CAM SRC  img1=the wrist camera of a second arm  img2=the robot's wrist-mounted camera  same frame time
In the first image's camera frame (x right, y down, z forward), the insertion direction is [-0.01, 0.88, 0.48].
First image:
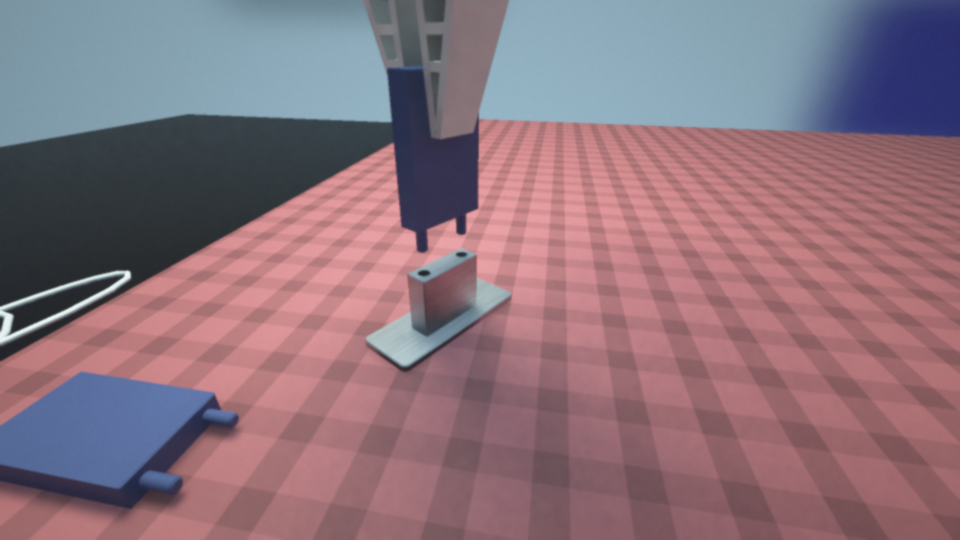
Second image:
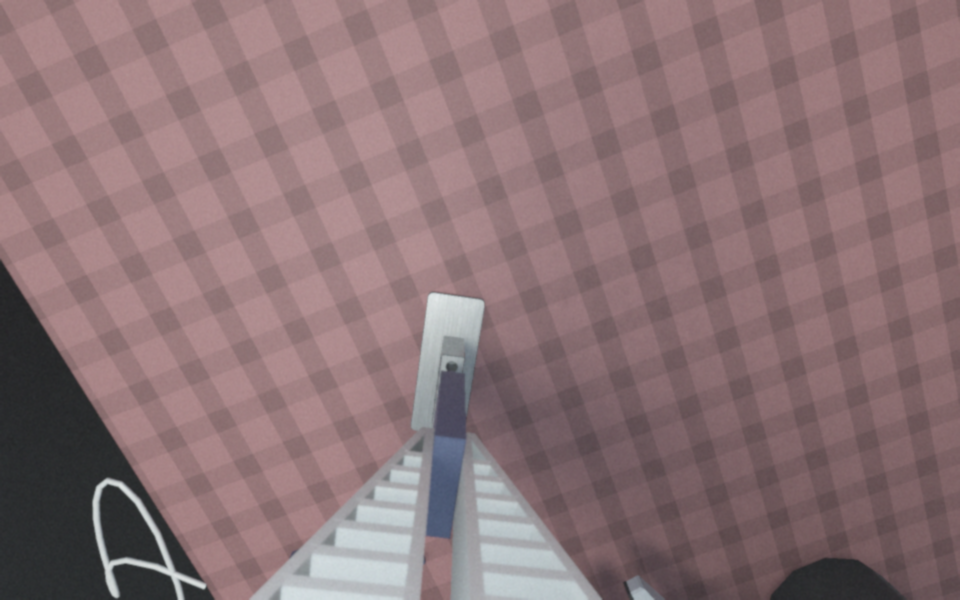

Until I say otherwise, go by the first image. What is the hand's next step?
It's lined up and straight, so slide it straight in.
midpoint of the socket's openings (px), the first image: (443, 263)
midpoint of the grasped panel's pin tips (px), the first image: (442, 241)
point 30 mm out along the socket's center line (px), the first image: (441, 195)
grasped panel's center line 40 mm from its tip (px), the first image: (439, 143)
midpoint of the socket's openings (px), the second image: (448, 391)
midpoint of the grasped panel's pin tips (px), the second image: (447, 400)
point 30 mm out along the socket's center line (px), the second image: (446, 422)
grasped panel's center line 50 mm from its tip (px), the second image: (444, 463)
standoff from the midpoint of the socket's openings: 0.0101 m
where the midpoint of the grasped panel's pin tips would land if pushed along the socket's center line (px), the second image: (448, 391)
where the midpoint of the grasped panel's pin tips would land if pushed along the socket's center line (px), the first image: (443, 263)

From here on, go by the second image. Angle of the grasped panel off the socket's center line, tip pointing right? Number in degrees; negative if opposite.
0.0
